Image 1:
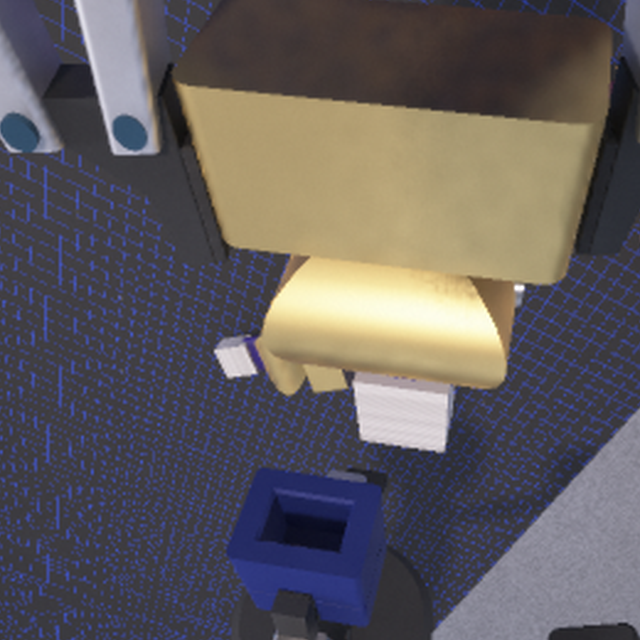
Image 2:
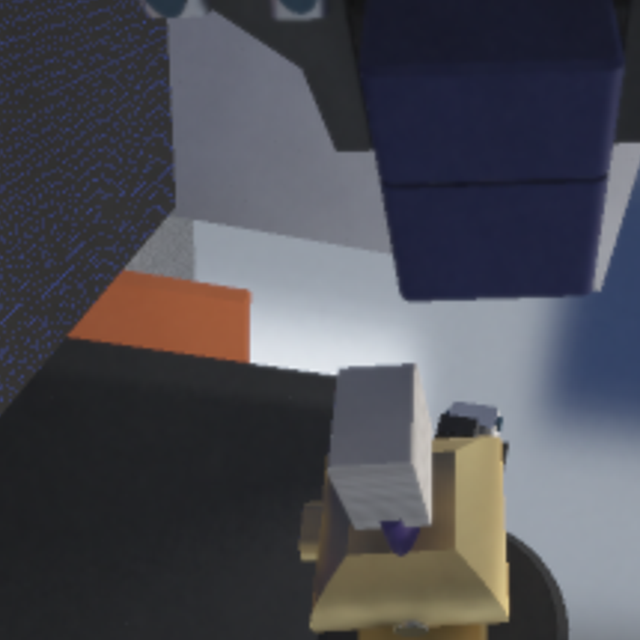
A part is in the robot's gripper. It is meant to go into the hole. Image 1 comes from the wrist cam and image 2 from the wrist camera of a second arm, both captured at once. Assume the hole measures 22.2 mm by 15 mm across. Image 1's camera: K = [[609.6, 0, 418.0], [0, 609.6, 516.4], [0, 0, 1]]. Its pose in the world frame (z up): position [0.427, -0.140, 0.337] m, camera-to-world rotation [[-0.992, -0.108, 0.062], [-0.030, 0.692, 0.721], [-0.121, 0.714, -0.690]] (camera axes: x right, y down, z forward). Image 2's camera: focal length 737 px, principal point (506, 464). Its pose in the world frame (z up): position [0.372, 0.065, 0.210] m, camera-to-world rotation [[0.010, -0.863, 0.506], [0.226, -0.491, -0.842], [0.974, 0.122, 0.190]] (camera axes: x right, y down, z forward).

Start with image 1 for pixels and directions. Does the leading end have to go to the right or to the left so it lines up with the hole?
left

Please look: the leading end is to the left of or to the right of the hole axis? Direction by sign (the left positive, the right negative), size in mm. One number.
-30.4

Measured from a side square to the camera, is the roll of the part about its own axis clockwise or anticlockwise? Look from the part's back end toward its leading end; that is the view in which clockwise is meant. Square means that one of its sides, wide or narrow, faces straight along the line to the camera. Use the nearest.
clockwise

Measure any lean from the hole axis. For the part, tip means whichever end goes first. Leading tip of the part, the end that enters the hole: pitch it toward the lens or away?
Toward the lens

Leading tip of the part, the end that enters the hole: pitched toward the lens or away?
Away

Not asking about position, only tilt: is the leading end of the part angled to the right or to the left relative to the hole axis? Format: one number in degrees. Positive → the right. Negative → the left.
1

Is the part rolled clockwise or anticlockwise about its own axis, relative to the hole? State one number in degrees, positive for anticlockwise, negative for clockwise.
0

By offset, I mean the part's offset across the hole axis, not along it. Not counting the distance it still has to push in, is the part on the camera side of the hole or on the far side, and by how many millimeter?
On the far side, 11.9 mm.

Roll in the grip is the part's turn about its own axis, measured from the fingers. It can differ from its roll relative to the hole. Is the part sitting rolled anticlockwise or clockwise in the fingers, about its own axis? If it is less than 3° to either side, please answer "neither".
clockwise

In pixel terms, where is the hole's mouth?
(306, 520)

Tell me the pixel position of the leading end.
(407, 425)

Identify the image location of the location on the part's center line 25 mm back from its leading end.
(406, 356)

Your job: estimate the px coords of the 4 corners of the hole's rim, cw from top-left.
(275, 491), (351, 503), (338, 550), (258, 537)

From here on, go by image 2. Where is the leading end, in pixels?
(373, 412)

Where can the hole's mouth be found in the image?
(492, 215)

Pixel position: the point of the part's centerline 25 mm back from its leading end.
(397, 484)

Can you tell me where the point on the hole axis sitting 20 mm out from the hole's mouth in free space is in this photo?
(494, 300)

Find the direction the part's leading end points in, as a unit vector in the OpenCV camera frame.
[-0.04, -0.51, -0.86]

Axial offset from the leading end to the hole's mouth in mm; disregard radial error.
20.2 mm

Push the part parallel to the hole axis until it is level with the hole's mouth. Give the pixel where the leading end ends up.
(351, 334)

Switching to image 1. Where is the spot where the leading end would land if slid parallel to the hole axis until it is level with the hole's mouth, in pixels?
(408, 469)
